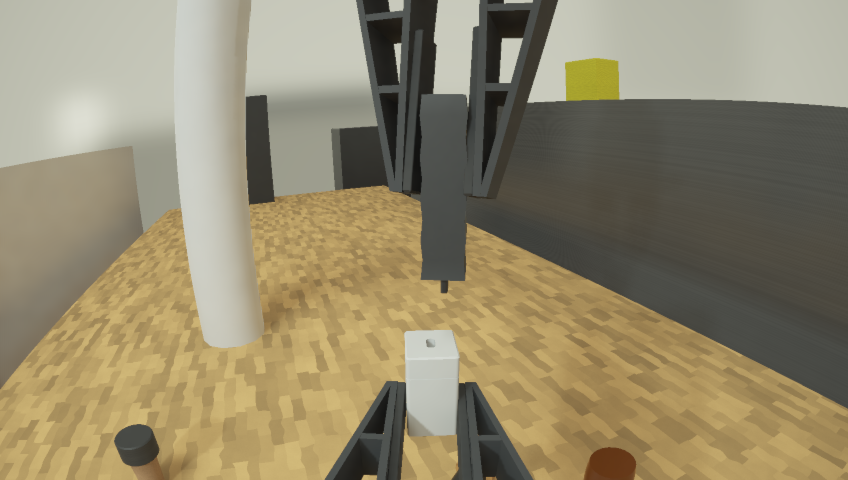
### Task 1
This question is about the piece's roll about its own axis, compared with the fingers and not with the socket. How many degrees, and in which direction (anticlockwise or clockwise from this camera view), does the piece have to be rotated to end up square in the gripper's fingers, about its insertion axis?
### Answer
14°, clockwise
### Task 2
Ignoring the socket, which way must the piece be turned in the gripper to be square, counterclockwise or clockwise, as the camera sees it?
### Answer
It must be turned clockwise in the gripper.
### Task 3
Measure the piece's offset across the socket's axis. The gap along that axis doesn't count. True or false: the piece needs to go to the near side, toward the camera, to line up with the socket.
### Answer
False
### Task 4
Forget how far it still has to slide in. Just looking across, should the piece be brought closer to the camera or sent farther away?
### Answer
farther away
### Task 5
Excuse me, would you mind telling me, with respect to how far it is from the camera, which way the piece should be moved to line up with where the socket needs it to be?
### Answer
Farther from the camera
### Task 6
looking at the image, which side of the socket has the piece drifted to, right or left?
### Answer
right
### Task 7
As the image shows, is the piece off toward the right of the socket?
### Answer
Yes
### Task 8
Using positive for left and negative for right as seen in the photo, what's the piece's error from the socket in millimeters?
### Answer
-3.2 mm
